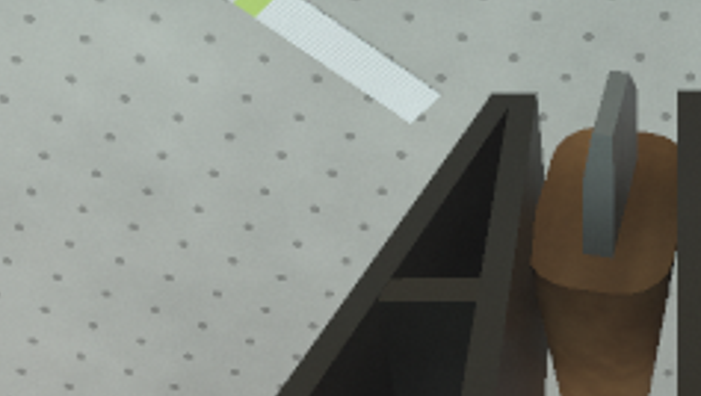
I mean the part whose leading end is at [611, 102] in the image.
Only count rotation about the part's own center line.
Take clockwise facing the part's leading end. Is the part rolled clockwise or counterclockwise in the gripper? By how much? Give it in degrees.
Clockwise, 9.2 deg
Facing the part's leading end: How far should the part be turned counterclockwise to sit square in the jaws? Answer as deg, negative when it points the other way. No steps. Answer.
+9.2
